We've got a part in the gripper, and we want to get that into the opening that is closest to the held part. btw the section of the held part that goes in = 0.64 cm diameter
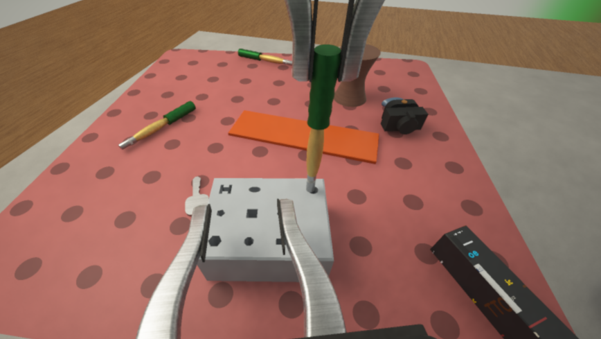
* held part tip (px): [310, 189]
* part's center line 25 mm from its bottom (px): [313, 165]
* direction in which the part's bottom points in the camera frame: [0.01, 0.64, 0.77]
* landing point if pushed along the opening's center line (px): [310, 189]

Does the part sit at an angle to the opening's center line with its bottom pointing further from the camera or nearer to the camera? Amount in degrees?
1° further
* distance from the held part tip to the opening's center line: 2.2 mm
